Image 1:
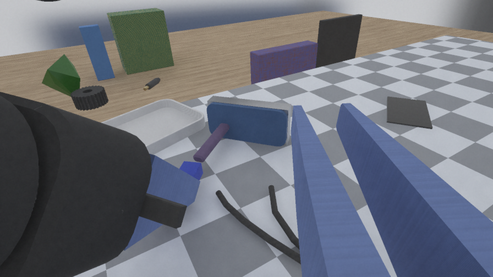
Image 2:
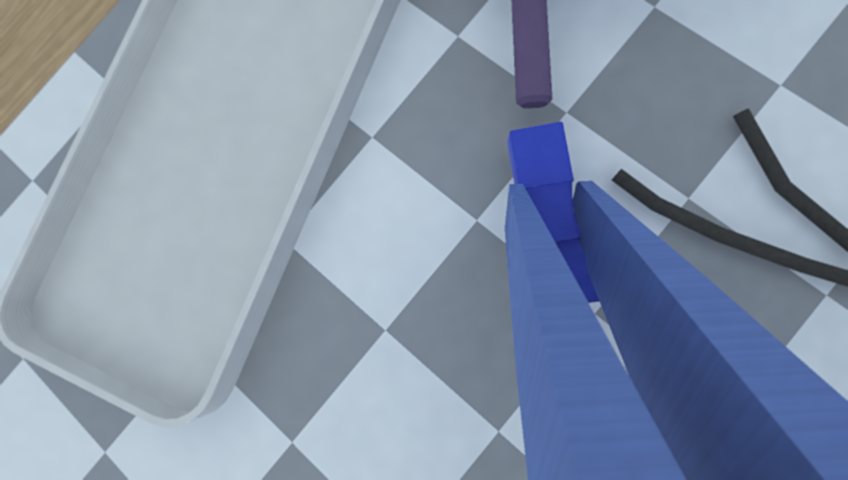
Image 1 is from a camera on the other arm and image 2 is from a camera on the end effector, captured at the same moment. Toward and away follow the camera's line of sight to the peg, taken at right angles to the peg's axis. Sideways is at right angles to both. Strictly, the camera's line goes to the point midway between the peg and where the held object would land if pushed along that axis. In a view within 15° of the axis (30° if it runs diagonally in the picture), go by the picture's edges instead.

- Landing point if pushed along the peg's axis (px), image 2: (532, 108)
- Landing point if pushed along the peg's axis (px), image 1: (197, 161)
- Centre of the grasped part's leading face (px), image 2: (533, 132)
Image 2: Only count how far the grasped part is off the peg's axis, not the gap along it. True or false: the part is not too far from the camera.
False
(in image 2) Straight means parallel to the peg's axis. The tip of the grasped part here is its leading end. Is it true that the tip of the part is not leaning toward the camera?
No
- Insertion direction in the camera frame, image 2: [-0.01, -0.99, 0.14]
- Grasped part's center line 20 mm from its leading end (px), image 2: (544, 192)
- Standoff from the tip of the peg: 8.3 mm
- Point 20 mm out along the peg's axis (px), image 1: (186, 173)
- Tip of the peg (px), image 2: (534, 105)
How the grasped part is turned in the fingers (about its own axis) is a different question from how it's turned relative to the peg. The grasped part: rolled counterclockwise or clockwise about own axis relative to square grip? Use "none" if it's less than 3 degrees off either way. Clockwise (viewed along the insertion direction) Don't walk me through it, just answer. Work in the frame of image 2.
Counterclockwise
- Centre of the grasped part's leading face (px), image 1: (193, 167)
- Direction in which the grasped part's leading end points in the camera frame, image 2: [-0.14, -0.98, 0.12]
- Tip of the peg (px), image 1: (197, 159)
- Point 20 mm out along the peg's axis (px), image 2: (537, 164)
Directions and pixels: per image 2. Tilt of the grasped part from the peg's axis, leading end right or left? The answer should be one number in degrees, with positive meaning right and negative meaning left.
-7
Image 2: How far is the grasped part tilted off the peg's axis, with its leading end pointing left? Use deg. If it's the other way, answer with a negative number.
7
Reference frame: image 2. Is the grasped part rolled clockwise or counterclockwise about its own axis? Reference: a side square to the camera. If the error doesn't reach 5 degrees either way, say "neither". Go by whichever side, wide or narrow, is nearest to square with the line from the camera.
Clockwise
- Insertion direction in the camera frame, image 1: [0.33, -0.52, 0.79]
